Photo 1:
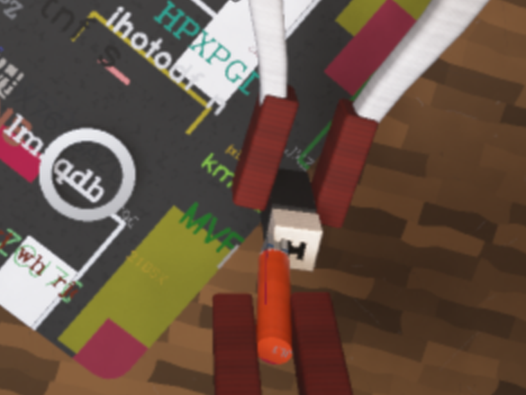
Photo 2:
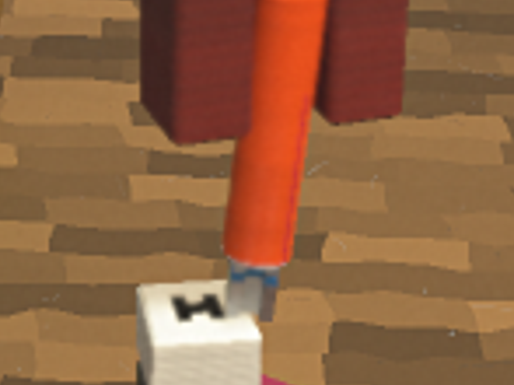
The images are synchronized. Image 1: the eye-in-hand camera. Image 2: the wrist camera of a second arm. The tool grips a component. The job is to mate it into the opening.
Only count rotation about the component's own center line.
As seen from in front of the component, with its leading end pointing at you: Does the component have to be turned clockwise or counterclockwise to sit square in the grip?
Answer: clockwise

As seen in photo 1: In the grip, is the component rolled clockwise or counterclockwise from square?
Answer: clockwise

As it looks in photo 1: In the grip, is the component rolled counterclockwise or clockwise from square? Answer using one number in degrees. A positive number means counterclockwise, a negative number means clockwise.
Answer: -19.9
